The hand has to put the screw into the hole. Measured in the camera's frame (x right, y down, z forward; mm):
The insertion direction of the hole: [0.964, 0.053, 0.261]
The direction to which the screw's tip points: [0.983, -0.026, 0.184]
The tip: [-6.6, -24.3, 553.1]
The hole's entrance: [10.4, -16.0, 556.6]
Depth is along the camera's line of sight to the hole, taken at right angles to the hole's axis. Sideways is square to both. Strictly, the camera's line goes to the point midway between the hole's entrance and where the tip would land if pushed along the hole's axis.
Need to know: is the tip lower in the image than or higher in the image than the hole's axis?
higher
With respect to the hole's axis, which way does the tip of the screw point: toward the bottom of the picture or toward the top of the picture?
up
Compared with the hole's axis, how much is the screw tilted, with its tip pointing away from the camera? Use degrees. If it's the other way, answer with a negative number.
-4
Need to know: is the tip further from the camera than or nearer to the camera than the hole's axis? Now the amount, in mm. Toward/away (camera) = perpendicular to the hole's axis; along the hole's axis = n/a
1 mm further
